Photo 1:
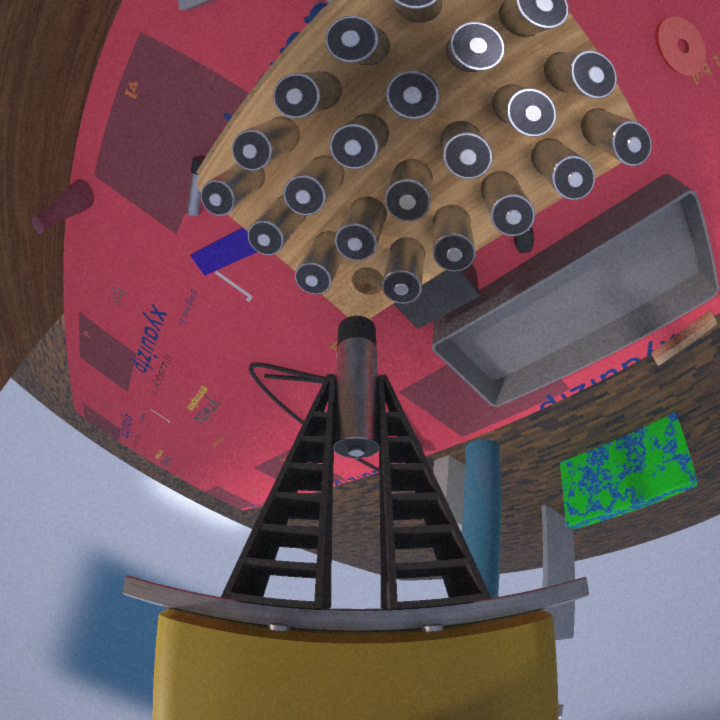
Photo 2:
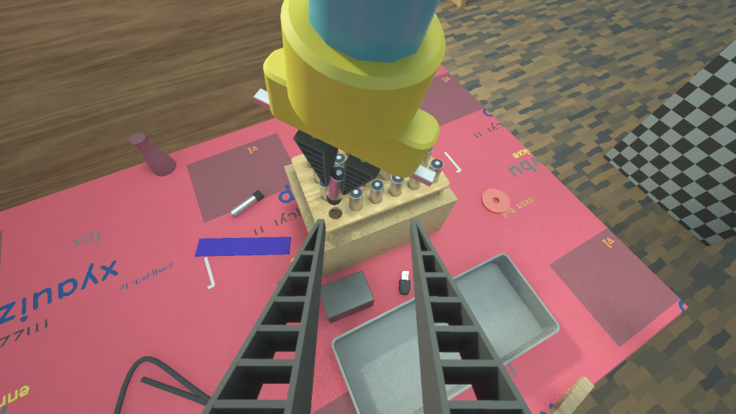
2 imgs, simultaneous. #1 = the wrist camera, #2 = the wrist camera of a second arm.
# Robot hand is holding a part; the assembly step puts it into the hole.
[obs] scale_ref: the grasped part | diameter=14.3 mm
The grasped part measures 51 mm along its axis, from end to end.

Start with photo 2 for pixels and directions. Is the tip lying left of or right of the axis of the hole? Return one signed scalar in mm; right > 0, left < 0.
1
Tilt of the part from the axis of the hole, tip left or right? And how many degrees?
left, 8°
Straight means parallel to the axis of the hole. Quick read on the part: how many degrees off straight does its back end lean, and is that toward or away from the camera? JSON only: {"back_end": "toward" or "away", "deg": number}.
{"back_end": "toward", "deg": 8}
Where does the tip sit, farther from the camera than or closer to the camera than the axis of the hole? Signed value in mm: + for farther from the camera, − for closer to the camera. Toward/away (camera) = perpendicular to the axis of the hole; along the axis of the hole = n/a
-1
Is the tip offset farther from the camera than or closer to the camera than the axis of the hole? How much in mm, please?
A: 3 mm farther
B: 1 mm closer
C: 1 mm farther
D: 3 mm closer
B
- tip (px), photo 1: [356, 328]
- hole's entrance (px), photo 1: [368, 281]
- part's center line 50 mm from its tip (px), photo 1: [356, 449]
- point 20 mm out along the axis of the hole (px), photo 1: [359, 308]
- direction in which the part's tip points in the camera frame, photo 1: [0.00, -0.76, 0.65]
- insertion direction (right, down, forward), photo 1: [0.19, -0.72, 0.67]
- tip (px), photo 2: [333, 198]
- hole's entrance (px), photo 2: [335, 213]
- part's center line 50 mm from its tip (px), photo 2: [338, 173]
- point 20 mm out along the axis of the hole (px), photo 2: [334, 203]
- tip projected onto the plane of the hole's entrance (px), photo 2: [336, 213]
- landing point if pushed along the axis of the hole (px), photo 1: [370, 282]
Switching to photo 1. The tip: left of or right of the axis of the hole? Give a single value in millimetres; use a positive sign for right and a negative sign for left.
1
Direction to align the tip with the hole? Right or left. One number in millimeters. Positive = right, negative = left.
-1
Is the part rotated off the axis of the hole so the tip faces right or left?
left
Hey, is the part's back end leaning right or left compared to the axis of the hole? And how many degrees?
right, 11°
